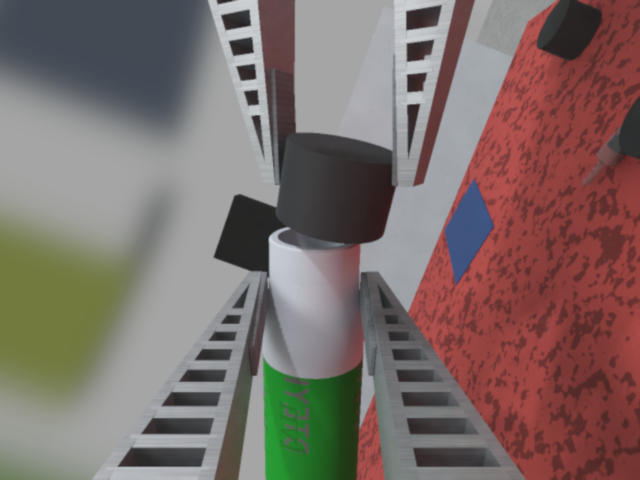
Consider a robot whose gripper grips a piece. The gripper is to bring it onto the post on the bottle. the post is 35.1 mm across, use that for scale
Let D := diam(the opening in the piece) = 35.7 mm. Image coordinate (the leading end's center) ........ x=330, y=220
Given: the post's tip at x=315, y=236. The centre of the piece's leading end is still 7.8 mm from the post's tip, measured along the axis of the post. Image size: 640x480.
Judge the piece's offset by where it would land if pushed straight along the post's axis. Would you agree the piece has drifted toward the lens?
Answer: Yes

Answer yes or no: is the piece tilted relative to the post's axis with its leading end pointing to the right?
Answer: no

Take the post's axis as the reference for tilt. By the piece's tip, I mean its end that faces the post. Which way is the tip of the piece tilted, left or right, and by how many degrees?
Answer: Left, 9 degrees

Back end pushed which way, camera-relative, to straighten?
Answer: Away from the camera.

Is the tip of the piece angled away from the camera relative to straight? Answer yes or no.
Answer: yes

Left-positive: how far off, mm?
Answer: -6 mm

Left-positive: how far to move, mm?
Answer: 6 mm
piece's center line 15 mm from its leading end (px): x=338, y=181
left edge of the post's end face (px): x=271, y=235
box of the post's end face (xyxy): [271, 225, 358, 250]
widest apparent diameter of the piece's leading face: 110 px
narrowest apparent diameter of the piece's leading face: 37 px
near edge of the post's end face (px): x=314, y=250
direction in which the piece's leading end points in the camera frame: [-0.18, 0.91, 0.38]
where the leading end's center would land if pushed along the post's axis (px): x=329, y=241
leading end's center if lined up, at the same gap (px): x=315, y=216
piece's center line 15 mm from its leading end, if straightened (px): x=331, y=180
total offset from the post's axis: 8 mm
